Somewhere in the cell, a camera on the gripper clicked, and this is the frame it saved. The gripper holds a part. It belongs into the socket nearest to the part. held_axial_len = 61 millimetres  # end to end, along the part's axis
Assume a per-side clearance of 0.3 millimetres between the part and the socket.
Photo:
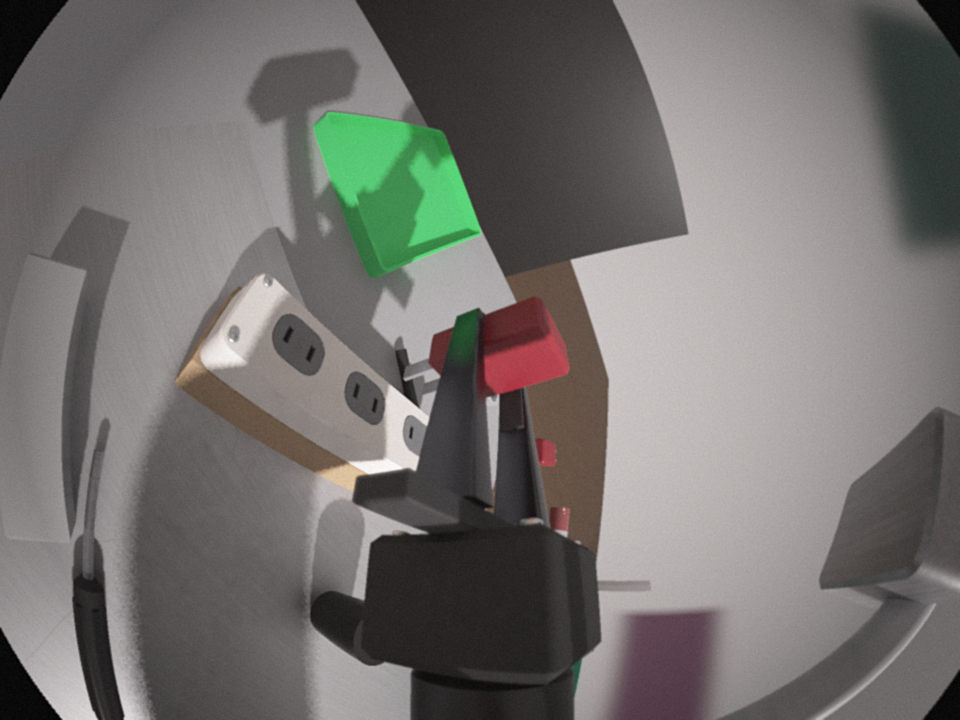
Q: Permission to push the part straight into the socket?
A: Yes. It's lined up and straight, so guide it straight in.
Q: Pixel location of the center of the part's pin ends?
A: (414, 382)
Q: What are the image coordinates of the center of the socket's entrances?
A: (365, 398)
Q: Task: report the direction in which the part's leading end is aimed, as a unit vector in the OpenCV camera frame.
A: [-0.89, 0.29, 0.35]
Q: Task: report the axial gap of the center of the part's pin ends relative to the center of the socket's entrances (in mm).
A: 28.4 mm
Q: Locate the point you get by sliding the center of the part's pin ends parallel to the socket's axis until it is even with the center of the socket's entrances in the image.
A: (366, 398)
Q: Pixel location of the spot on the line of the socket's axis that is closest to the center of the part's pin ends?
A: (414, 382)
